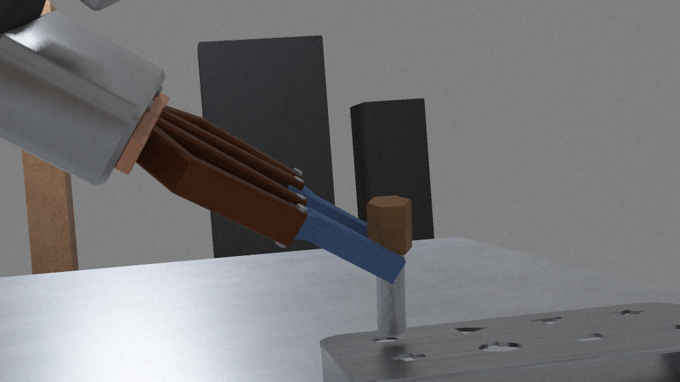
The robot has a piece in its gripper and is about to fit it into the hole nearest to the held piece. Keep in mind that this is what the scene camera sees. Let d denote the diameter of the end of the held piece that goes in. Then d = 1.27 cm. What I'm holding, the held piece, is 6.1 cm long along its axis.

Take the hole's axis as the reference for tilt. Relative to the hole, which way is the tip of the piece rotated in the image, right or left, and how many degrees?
Left, 2.6 degrees
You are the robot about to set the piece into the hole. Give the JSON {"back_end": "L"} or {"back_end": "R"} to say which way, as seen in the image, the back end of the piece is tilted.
{"back_end": "R"}
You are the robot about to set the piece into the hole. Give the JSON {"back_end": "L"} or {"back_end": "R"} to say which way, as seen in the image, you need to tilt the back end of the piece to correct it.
{"back_end": "L"}
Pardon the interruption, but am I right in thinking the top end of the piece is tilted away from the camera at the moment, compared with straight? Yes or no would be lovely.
No
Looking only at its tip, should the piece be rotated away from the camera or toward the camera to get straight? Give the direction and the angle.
Toward the camera, 13.6°
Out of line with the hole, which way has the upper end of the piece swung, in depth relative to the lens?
Toward the lens
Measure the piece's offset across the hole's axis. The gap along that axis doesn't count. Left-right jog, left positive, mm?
3.0 mm
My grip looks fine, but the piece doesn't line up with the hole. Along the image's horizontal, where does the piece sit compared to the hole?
To the right of it.
